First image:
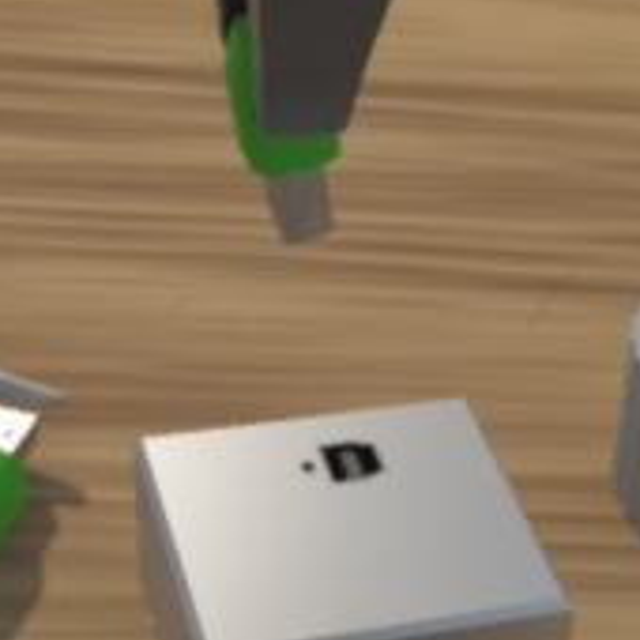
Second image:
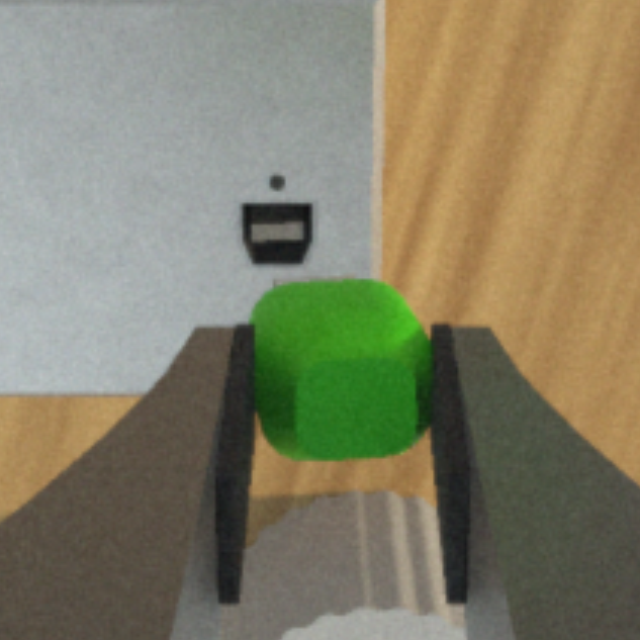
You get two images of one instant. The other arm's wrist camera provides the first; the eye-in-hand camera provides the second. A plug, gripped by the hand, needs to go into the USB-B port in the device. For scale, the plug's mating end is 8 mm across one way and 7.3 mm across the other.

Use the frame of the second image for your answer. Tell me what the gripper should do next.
Swing the plug's rear end 6° left and 9° farther from the camera, pivoting on its tip. Move the plug 4 mm left and 7 mm farther from the camera. Then guide it straight in.
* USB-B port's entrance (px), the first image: (352, 461)
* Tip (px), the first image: (304, 228)
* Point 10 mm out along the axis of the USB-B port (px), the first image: (354, 408)
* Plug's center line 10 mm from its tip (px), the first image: (292, 163)
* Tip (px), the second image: (314, 312)
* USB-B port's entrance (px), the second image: (277, 234)
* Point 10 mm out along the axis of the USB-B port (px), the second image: (276, 265)
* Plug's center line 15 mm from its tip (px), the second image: (333, 356)
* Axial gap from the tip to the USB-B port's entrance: 39 mm
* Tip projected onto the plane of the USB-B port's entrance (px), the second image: (309, 179)
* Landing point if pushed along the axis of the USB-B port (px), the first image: (299, 451)
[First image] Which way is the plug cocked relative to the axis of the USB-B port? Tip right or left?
Right
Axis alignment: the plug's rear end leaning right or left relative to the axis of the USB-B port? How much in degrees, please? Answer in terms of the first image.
10° left
